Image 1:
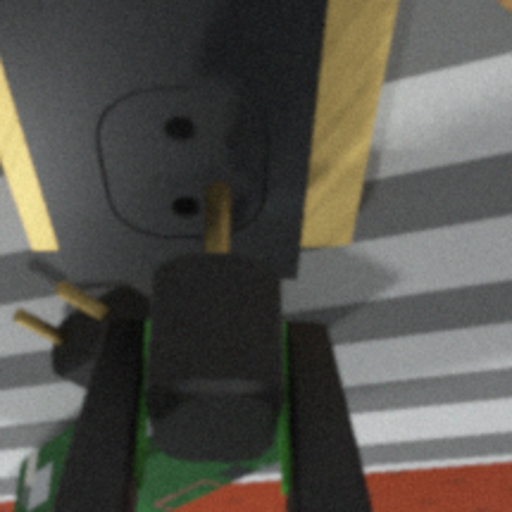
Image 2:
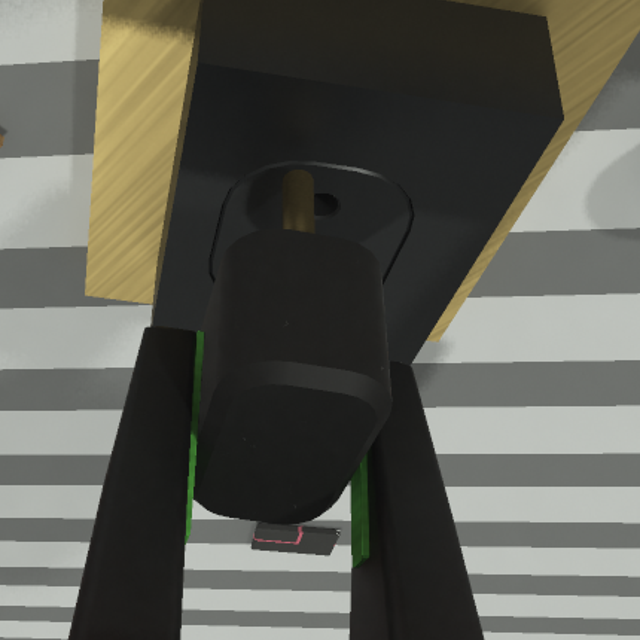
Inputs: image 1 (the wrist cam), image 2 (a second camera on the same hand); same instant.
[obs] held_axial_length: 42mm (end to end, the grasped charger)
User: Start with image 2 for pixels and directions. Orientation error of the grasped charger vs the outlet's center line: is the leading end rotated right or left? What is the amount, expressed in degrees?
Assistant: 1° left

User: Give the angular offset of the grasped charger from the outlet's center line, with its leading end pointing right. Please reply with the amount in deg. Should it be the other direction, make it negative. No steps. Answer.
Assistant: -1

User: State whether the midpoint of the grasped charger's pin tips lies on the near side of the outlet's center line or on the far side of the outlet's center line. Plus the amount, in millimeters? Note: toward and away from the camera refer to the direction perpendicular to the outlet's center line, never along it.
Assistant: 9.5 mm to the near side

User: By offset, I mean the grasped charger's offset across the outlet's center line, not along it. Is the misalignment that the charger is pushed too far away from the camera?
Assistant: No

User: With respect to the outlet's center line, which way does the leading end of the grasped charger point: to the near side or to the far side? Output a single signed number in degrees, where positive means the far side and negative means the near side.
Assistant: 6

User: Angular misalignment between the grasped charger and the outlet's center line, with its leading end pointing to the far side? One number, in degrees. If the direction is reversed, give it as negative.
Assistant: 6

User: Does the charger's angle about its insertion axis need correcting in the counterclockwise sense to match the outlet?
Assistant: Yes.

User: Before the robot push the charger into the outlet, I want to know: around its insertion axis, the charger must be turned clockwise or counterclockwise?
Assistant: Counterclockwise

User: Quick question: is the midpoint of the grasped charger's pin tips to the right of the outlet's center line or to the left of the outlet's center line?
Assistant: left

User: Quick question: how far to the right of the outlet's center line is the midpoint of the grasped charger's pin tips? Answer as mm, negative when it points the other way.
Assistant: -4.0
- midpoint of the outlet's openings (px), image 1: [183, 170]
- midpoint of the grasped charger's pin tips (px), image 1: [217, 219]
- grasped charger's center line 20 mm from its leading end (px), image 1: [215, 315]
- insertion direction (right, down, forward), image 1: [0.06, -0.87, 0.49]
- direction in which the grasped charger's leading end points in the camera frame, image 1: [0.05, -0.91, 0.40]
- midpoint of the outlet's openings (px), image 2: [306, 246]
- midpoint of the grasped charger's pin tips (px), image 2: [281, 227]
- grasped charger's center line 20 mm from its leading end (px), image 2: [281, 328]
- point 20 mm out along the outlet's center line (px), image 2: [305, 350]
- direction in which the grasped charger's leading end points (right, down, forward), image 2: [0.05, -0.82, 0.58]
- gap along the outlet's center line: 4.2 mm
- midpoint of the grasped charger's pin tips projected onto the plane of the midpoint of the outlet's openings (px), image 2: [281, 206]
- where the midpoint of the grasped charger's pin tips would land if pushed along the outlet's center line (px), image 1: [217, 202]
